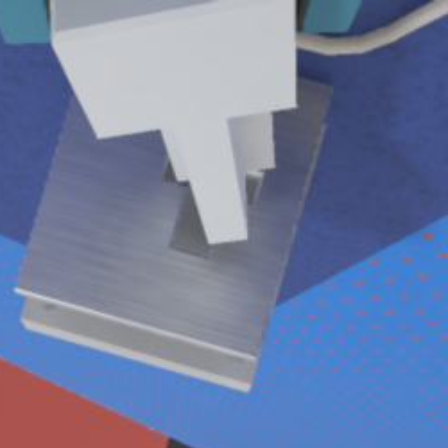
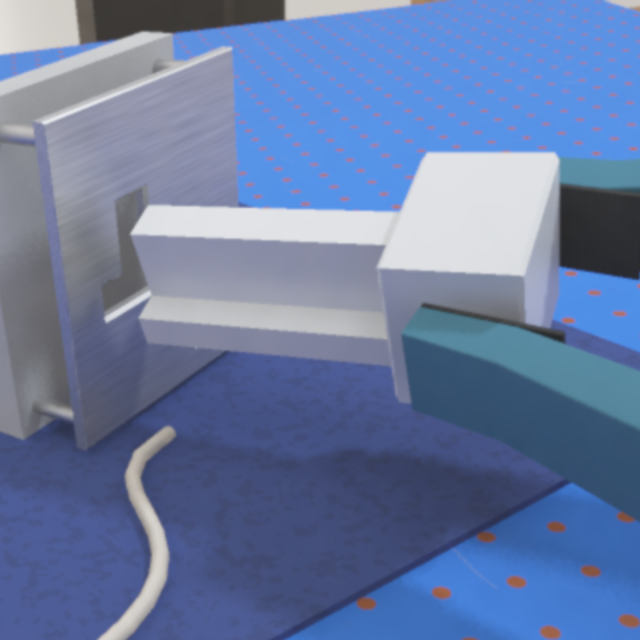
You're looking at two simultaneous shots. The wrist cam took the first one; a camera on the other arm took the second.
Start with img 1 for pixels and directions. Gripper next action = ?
Tilt the grasped peg's back end 11.2° right, pivoting on its tip. Turn it 18.1° clockwise, as seen from its back end. Move the grasped peg 6.3 mm left and 0.8 mm to the far side. Then push it straight in.
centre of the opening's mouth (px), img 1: (202, 206)
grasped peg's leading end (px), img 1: (226, 193)
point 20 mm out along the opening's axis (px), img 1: (207, 170)
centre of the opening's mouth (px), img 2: (136, 248)
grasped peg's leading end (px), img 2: (154, 264)
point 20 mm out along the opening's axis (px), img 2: (199, 261)
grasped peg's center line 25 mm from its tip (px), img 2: (246, 269)
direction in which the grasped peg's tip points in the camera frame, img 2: [-0.87, -0.12, 0.47]
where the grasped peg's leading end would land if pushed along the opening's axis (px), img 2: (121, 257)
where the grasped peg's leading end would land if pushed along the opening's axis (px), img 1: (223, 212)
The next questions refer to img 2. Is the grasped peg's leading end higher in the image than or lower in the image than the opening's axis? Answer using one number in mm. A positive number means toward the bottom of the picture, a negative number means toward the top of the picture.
3.0
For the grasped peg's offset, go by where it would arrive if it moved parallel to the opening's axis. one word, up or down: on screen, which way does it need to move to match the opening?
up
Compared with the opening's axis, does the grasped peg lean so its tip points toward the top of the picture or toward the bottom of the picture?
down
